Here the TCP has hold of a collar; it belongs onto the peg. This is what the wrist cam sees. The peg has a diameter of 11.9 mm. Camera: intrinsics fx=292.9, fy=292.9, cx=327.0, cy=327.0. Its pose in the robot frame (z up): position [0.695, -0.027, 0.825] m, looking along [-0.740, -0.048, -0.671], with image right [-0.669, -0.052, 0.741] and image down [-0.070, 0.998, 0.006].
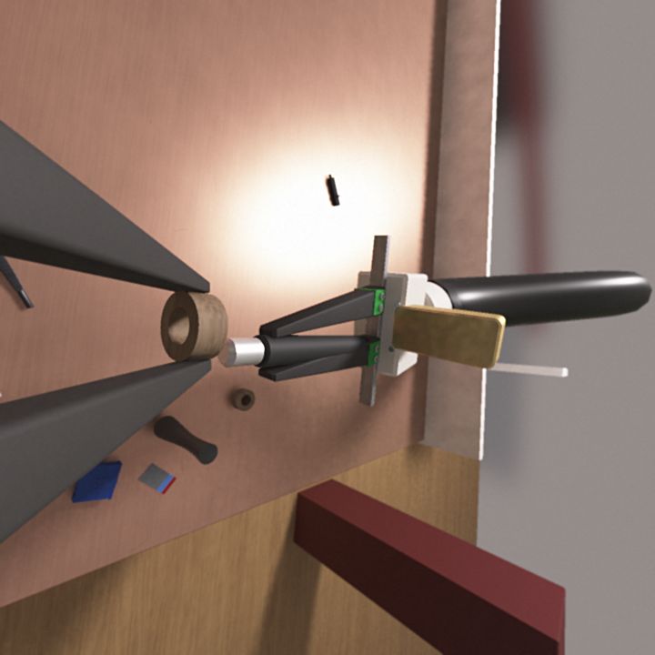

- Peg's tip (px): [223, 353]
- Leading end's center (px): [208, 326]
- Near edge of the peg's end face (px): [229, 353]
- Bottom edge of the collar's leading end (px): [208, 359]
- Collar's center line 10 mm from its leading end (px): [182, 326]
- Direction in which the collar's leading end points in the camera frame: [0.56, 0.02, 0.83]
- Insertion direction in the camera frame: [0.56, 0.03, 0.83]
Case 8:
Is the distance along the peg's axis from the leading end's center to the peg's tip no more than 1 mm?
No
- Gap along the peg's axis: 0.7 cm
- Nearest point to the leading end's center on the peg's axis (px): [208, 353]
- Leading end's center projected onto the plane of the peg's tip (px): [222, 327]
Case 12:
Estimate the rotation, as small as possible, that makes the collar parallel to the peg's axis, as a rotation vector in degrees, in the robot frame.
[0, 0, 0]
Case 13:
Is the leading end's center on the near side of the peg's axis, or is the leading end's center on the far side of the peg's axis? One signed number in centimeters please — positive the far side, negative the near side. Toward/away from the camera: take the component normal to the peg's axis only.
0.0
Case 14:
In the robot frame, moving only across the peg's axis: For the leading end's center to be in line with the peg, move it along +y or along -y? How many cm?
+y, 1.0 cm
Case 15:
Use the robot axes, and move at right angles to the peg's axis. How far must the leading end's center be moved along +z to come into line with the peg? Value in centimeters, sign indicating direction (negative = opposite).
0.0
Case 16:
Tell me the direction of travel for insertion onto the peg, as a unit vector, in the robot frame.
[-0.99, -0.04, -0.14]
